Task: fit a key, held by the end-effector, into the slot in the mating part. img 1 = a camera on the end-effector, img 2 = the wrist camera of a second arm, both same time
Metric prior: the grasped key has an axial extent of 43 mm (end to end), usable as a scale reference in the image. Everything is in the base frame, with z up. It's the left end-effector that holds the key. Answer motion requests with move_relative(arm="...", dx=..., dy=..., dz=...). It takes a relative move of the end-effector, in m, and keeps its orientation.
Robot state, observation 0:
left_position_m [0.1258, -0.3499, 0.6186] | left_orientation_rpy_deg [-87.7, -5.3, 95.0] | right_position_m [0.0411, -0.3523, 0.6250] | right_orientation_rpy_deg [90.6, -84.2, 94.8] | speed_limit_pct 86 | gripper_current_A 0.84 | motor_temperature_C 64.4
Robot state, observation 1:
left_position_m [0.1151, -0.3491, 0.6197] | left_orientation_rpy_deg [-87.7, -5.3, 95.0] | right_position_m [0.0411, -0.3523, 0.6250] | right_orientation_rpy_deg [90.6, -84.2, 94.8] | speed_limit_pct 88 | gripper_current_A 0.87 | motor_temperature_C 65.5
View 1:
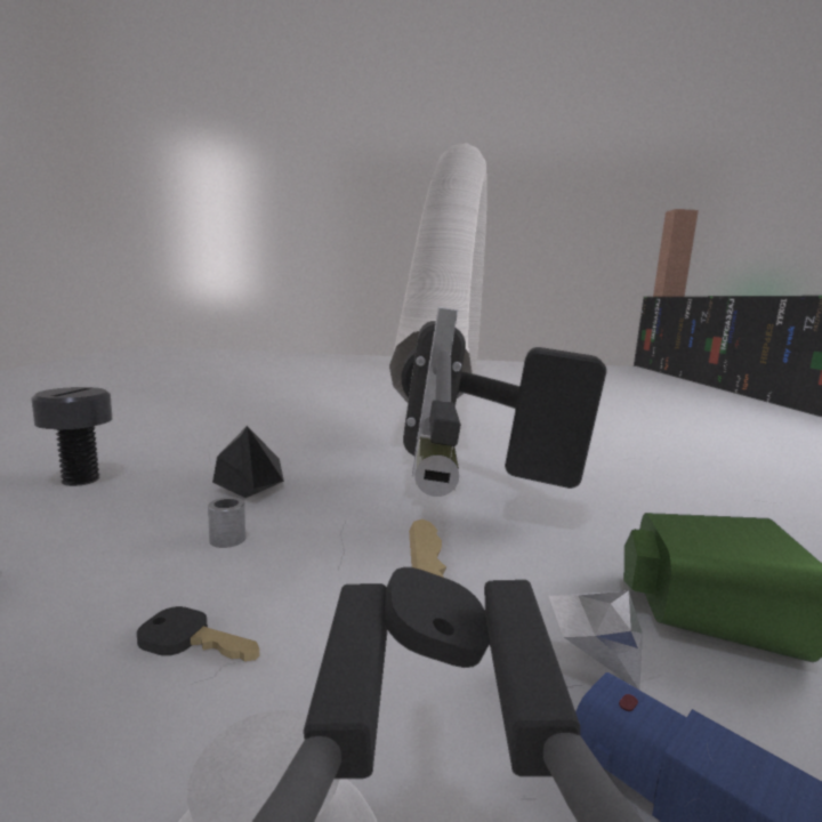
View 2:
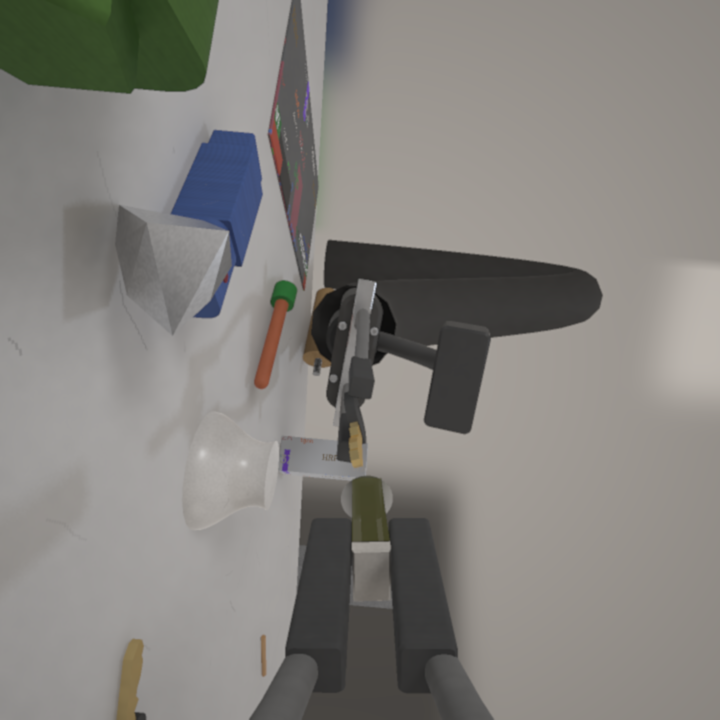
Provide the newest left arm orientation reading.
[-87.7, -5.3, 95.0]
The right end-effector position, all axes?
[0.0411, -0.3523, 0.6250]
